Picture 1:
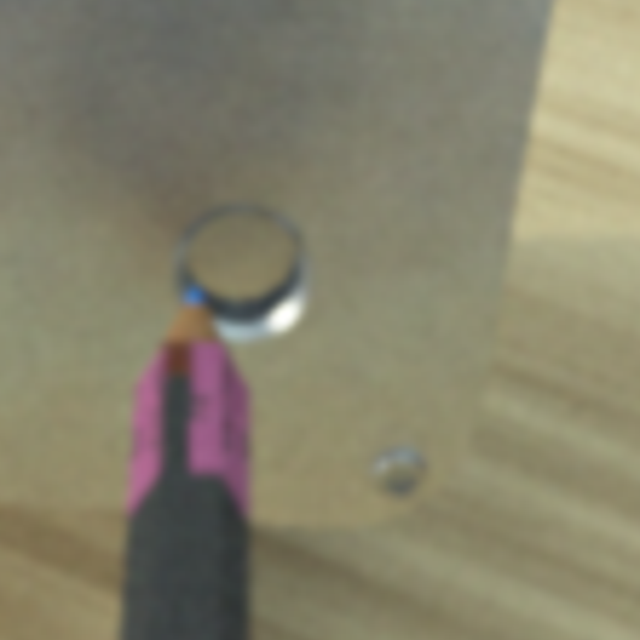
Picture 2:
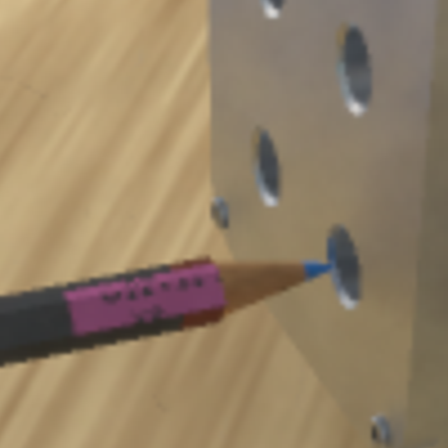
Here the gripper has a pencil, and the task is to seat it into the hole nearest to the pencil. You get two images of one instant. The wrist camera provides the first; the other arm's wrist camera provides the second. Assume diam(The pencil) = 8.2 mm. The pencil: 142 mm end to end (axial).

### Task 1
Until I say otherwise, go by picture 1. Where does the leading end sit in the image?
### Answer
[195, 294]
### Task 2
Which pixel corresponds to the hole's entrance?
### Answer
[241, 273]
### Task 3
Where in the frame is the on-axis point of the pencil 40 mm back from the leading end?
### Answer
[187, 560]
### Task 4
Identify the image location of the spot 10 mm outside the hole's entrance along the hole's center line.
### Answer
[245, 332]
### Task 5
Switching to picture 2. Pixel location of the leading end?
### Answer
[331, 266]
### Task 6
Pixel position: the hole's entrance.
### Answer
[343, 266]
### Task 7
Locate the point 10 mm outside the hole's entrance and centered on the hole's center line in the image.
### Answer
[269, 282]
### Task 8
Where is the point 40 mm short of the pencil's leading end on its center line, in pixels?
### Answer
[24, 326]
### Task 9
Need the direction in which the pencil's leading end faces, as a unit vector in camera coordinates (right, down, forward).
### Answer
[0.94, -0.24, 0.23]
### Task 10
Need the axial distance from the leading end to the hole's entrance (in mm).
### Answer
0.2 mm
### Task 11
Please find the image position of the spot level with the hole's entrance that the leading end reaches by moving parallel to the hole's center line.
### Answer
[332, 266]
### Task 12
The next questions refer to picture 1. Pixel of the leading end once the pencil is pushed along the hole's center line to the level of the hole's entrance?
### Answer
[195, 293]
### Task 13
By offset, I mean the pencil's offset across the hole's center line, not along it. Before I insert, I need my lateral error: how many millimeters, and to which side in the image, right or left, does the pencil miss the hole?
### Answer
3.5 mm, left
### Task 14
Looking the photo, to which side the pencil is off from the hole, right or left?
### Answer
Left
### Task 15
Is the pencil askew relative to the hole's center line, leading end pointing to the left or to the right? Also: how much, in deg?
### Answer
Right, 1°
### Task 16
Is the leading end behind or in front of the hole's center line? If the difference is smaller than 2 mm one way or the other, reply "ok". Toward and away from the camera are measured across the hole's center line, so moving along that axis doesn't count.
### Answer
ok
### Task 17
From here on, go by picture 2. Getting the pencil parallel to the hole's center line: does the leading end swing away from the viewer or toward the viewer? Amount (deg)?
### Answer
Away, 1°
